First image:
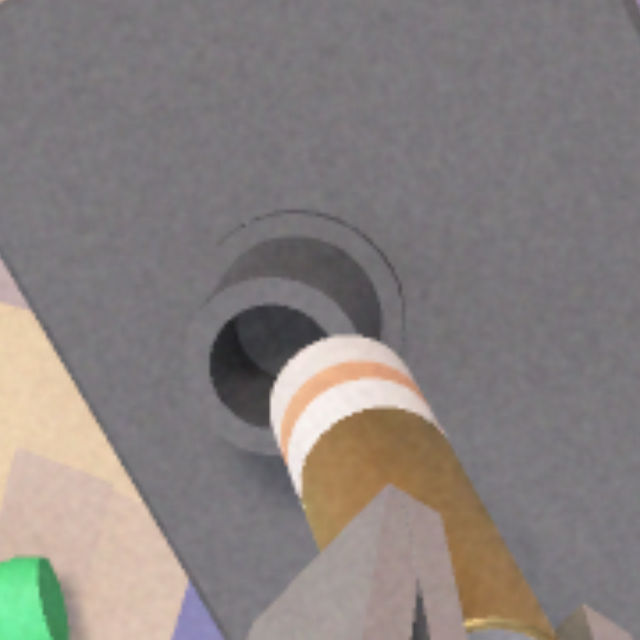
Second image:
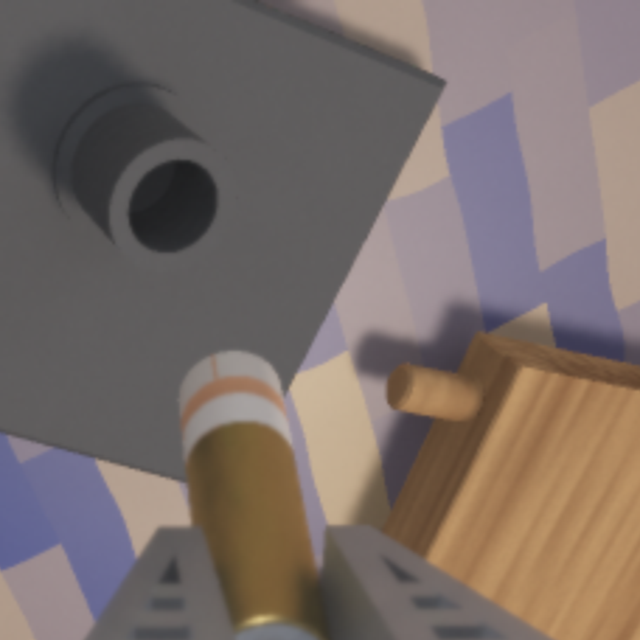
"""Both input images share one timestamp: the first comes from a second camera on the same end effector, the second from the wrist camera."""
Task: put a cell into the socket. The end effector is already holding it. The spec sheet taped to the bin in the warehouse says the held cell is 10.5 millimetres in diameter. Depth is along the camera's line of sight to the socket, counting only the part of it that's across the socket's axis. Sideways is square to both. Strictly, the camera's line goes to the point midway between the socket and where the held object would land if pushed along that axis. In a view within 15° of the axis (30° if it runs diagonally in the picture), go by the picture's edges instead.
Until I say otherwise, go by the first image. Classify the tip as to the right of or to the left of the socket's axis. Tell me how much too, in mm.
6 mm right

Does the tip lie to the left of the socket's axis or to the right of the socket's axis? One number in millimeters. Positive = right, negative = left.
6

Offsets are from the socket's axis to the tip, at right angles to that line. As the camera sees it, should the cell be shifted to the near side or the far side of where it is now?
the far side

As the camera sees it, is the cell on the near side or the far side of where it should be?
the near side

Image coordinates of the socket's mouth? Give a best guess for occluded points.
x=273, y=367

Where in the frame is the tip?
x=342, y=403

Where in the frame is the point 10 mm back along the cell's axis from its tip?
x=368, y=458

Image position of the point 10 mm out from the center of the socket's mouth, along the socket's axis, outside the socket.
x=256, y=401

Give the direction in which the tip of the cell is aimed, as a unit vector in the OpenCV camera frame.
[-0.18, -0.41, 0.89]

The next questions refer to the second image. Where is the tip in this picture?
x=229, y=394

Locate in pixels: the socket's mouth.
x=173, y=207

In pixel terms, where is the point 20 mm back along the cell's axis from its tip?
x=245, y=503

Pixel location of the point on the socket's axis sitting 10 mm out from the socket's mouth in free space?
x=202, y=235

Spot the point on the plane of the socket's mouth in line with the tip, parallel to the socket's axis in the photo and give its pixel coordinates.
x=141, y=293

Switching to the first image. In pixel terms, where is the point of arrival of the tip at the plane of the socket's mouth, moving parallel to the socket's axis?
x=379, y=302

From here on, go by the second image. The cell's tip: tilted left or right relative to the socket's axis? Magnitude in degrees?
16° right

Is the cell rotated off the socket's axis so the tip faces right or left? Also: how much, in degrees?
16° right
